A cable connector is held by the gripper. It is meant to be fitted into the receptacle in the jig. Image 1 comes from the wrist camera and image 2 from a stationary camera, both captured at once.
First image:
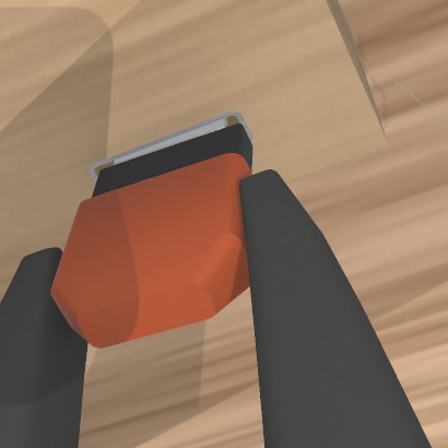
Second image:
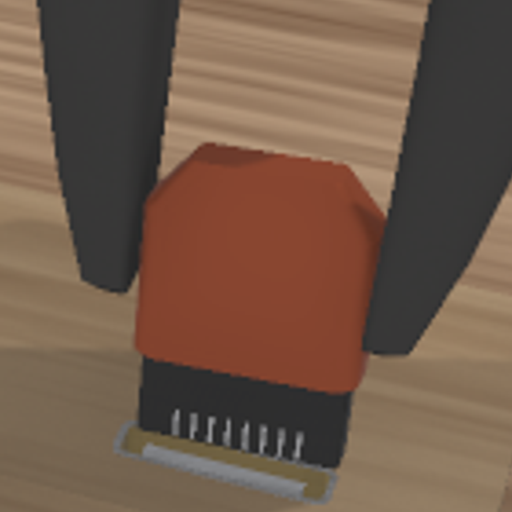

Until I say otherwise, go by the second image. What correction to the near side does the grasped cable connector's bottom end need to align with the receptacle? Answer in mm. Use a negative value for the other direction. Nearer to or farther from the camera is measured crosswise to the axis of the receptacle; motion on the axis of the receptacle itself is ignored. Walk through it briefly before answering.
The second image: leading end at [239, 440], receptacle at [224, 462]
The first image: leading end at [175, 159], receptacle at [170, 154]
Let g be the gap along the axis, d the offset away from the second image's camera, and s the offset to the right in the second image
s ≈ 1.4 mm
In the second image it looks 2.9 mm out along the axis: 0.78 g + 0.62 d = 2.9
In the first image it looks 0.7 mm out along the axis: 0.59 g - 0.67 d - 0.44 s = 0.7
Solving: g = 3.1 mm, d = 0.8 mm
Answer: 0.8

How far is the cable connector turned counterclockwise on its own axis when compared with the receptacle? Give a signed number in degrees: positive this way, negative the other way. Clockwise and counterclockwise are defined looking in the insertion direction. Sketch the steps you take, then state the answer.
Across its leading end, its midline runs from [140, 420] to [342, 460]
Matched to the receptacle, that would run from [140, 420] to [342, 460]
So it's rolled about 0°
Answer: 0

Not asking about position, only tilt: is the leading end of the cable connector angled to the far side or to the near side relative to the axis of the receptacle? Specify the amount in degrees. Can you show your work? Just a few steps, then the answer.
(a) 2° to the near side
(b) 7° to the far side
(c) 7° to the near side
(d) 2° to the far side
Leading end at [239, 440]
30 mm back along its center line: [265, 213]
If it were straight, that would be at [274, 230]
The difference has a component of 18.3 px to the far side
At about 4.79 px/mm, that's 18.3 / 4.79 = 3.8 mm
Its tail end leans asin(3.8 / 30) = 7° that way, so its leading end points to the near side
Answer: c

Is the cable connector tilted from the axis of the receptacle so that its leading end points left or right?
Right
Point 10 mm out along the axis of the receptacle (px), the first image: [170, 194]
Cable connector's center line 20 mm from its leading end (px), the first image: [160, 236]
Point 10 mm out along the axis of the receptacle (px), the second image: [234, 396]
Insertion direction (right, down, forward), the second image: [0.00, 0.79, 0.61]
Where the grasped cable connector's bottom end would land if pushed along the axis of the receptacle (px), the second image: [236, 460]
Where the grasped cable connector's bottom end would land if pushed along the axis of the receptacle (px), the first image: [174, 147]
